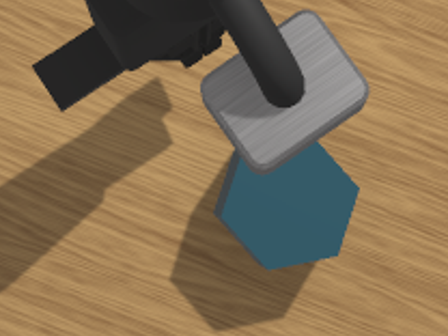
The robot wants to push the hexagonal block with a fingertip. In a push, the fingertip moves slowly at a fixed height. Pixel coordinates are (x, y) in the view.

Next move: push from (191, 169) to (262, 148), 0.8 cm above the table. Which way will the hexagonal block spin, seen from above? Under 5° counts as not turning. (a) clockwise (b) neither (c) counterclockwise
a

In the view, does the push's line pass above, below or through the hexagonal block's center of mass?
Above it

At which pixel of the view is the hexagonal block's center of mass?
(284, 201)

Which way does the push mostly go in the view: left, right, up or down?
right
